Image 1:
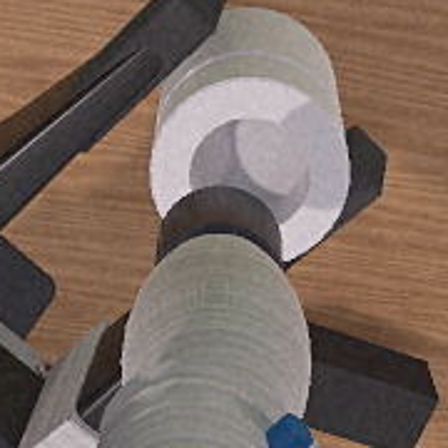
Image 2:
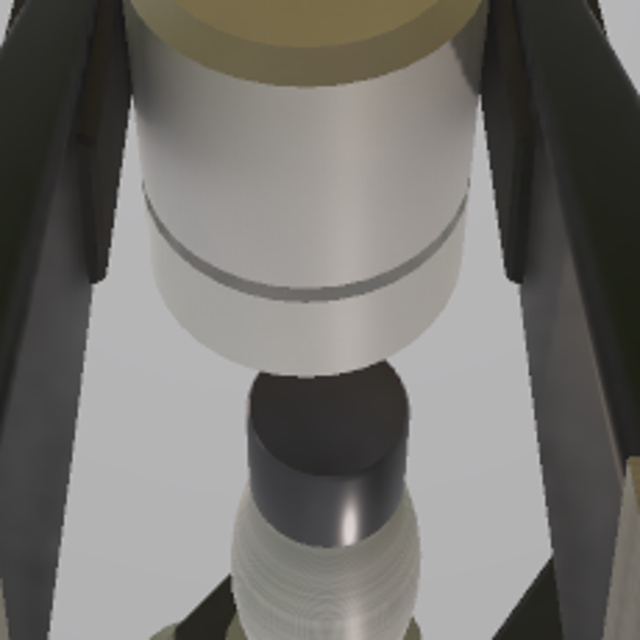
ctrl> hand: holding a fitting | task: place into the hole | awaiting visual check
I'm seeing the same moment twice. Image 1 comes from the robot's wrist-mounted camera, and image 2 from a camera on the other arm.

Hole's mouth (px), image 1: [249, 176]
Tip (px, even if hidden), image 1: [219, 242]
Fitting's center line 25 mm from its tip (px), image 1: [217, 325]
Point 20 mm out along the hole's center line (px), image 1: [250, 230]
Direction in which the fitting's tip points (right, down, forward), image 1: [0.01, -0.51, 0.86]
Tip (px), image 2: [328, 404]
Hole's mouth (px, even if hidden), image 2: [305, 242]
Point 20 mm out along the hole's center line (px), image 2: [305, 363]
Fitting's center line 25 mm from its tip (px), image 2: [326, 528]
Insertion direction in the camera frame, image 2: [0.00, -0.73, -0.69]
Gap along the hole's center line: 21.7 mm
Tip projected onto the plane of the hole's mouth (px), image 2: [330, 274]
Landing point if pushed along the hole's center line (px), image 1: [221, 183]
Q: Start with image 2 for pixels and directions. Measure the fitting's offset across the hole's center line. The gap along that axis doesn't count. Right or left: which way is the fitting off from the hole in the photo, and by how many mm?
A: Right, 2.2 mm
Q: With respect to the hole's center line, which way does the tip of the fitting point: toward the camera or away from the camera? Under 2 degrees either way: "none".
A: none
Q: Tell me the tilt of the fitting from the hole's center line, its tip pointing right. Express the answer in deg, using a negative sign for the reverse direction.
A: 0
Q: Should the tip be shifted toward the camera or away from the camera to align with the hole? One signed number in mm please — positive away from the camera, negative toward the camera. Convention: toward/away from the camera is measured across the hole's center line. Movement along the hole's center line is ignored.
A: +3.5
